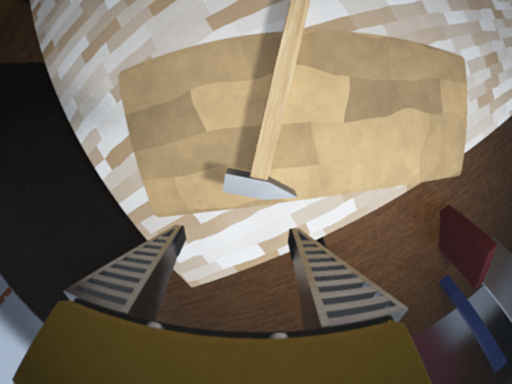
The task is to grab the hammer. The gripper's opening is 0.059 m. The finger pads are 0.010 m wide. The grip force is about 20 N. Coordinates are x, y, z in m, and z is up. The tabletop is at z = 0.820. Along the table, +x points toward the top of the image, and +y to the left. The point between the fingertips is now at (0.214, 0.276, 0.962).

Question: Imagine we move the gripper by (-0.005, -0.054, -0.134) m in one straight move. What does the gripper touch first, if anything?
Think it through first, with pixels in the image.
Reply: Path of the gripper's tip: (235, 234) to (292, 169)
Height above the table: 0.142 m to 0.009 m
After 0.137 m, a finger hits the hammer at (265, 166).
Answer: The hammer
